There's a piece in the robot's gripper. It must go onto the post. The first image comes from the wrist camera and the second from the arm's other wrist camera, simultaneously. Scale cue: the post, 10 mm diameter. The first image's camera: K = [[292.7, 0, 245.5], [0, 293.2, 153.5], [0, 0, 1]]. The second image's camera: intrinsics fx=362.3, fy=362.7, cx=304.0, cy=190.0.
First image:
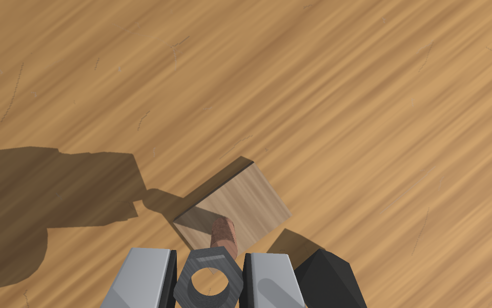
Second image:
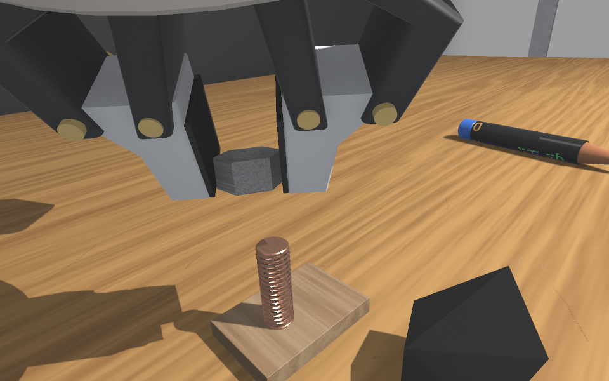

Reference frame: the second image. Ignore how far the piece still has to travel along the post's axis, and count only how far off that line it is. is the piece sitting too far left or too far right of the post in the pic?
too far left

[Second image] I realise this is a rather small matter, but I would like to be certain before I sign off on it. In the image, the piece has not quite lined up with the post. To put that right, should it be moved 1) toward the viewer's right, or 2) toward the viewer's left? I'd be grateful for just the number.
1

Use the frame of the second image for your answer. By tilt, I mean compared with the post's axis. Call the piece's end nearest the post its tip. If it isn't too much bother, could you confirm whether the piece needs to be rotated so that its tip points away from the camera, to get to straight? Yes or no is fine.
Yes

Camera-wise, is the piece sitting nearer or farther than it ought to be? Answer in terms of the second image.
farther

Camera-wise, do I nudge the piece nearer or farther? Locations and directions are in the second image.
nearer

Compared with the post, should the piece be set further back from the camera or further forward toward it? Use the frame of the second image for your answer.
Further forward
